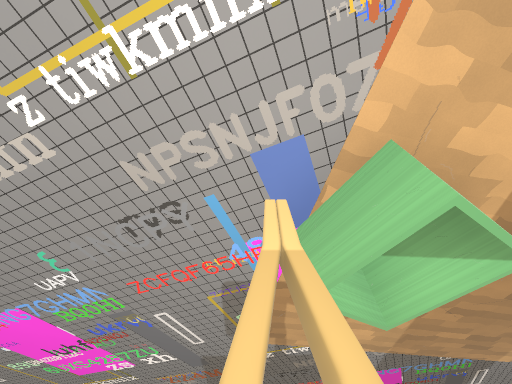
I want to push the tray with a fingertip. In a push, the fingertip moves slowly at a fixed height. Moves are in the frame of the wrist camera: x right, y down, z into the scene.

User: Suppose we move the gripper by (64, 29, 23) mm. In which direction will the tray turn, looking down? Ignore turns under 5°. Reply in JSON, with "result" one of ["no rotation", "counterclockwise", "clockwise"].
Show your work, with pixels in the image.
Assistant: The push goes from (274, 211) to (387, 260).
In the image, it goes mostly right.
The center of mass is at (384, 238). Projected to the push's height, it's at (403, 267).
The push's line passes through the center of mass.
Pushing right, through the center of mass, slides it with almost no turn.
Answer: {"result": "no rotation"}
